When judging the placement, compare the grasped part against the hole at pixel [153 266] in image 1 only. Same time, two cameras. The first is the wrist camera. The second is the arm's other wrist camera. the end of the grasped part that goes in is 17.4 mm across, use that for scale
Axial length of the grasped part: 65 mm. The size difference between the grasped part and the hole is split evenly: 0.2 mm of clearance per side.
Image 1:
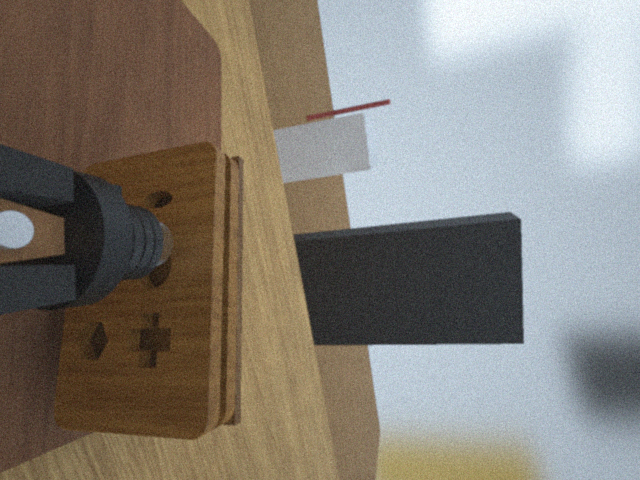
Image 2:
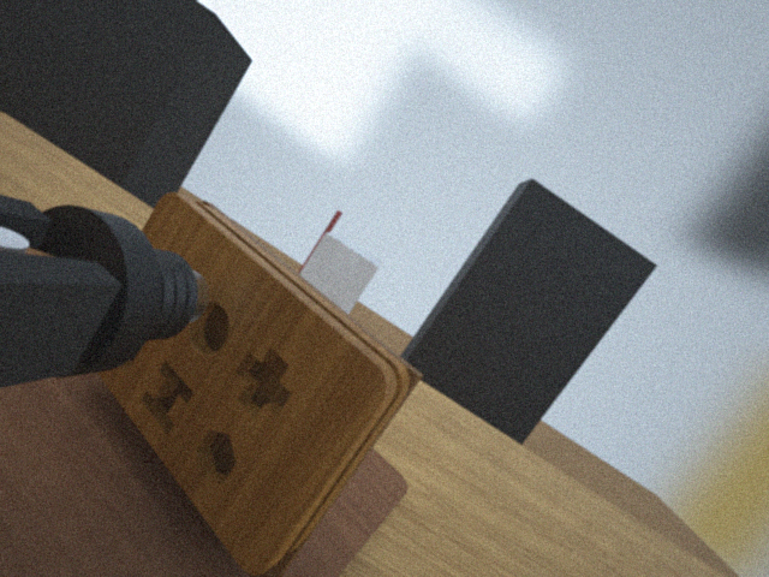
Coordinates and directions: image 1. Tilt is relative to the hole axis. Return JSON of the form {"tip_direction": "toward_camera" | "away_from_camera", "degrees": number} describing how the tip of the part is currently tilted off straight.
{"tip_direction": "away_from_camera", "degrees": 2}

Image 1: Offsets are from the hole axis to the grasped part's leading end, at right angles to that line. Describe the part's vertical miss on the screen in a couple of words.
Too far up

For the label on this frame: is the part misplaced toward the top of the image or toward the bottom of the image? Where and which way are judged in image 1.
Top

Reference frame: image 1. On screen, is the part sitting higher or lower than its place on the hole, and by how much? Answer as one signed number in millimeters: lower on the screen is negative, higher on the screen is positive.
+9 mm

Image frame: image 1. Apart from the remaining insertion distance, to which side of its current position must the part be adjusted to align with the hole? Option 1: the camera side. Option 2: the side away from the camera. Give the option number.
2

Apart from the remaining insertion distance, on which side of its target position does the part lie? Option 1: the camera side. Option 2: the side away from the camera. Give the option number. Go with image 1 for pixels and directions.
1

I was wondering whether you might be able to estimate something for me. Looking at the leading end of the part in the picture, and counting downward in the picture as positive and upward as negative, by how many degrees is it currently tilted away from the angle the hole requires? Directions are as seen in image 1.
-8°

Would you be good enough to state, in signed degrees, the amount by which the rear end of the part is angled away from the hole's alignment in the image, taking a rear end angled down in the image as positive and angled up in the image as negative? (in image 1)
+8°

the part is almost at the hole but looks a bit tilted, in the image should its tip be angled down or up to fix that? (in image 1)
its tip should be angled down.
